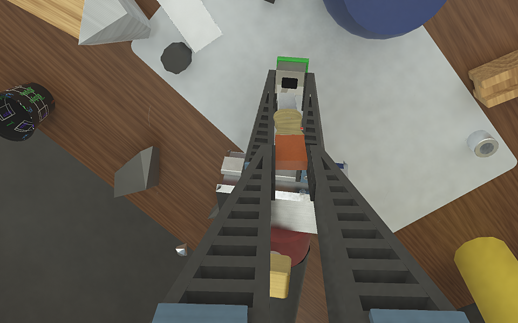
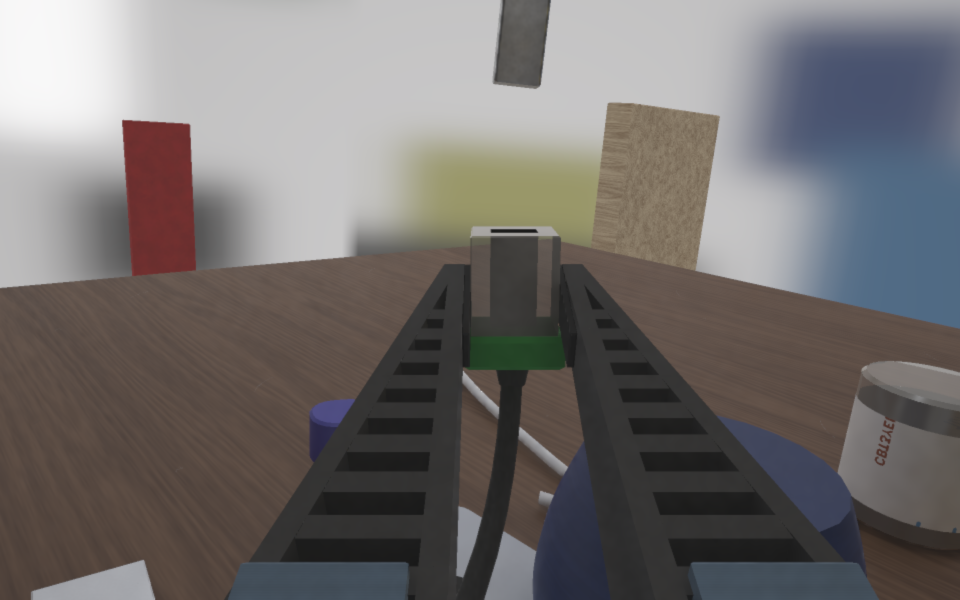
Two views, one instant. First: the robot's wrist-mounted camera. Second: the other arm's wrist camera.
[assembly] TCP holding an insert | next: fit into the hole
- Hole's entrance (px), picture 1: [289, 83]
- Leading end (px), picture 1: [286, 98]
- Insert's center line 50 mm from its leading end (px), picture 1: [289, 141]
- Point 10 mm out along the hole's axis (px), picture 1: [288, 88]
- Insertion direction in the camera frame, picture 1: [0.14, -0.51, 0.85]
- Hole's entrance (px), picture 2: [513, 230]
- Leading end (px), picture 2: [515, 85]
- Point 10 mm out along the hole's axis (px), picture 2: [514, 182]
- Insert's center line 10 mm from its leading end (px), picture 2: [521, 32]
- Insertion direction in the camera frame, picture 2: [0.00, 0.97, 0.24]
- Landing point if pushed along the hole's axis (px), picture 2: [514, 230]
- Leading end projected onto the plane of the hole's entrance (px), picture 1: [289, 81]

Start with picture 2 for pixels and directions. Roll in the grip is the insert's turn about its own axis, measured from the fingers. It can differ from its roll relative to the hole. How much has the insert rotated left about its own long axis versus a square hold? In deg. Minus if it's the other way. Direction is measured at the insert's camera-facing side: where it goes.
0

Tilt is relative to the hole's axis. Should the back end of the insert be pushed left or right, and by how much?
Left, 6°

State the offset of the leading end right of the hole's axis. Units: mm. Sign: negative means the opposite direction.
0

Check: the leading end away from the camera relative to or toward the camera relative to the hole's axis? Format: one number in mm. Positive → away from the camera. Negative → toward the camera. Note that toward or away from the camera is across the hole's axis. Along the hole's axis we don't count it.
1

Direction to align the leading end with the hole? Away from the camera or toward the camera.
Toward
